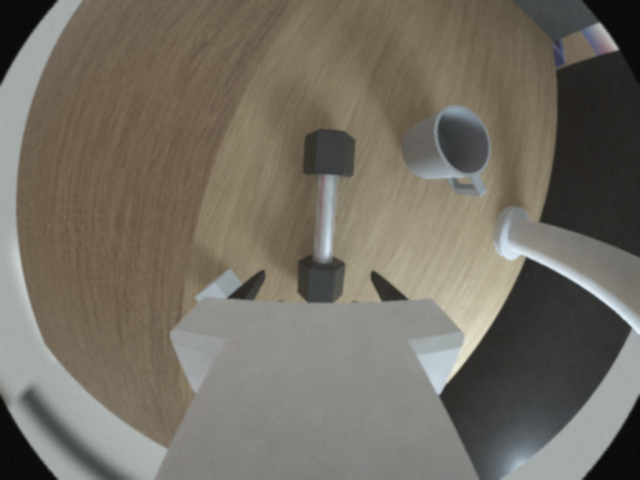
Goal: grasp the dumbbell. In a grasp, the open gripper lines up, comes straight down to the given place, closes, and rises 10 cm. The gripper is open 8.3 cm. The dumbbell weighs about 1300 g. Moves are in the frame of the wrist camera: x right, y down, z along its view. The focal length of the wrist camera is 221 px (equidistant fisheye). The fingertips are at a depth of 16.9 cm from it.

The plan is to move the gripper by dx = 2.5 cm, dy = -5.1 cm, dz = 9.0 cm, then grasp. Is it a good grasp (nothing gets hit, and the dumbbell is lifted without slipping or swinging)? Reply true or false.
true
